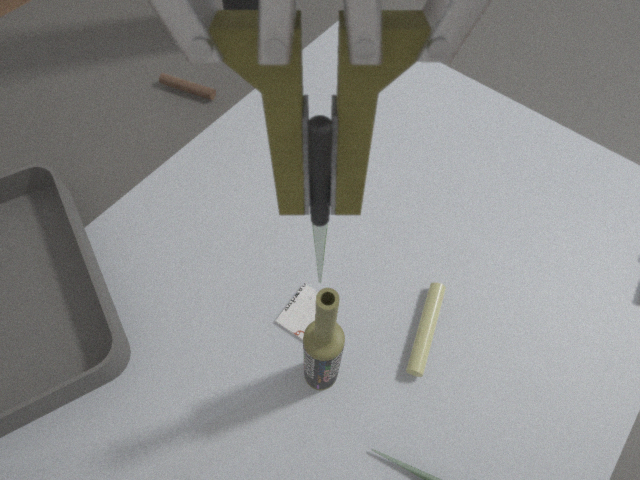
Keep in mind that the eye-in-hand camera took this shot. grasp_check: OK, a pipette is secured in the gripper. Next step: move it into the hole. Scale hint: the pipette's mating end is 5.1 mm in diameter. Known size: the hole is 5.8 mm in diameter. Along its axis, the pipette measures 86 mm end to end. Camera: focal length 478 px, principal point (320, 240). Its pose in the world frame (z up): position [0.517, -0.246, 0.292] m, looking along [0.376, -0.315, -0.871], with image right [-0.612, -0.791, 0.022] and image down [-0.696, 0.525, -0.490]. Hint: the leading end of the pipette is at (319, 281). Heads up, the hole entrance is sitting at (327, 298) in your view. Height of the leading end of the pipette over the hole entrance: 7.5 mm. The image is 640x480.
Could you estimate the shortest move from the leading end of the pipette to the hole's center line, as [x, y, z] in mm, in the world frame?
[-4.9, -0.3, 0.0]

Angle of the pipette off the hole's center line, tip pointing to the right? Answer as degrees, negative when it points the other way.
+1

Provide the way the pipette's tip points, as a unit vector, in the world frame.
[-0.01, -0.02, -1.00]

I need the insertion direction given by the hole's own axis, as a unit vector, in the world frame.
[0.00, 0.00, -1.00]

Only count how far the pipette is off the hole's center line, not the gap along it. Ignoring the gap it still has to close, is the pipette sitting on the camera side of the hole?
No

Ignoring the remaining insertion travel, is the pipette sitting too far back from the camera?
Yes.
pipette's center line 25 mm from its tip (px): (319, 250)
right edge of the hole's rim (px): (335, 299)
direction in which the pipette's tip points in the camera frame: [0.00, 0.49, 0.87]
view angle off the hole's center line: 22 deg
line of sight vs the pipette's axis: 24 deg
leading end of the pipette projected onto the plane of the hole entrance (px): (319, 289)
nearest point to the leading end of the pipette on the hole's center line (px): (328, 290)
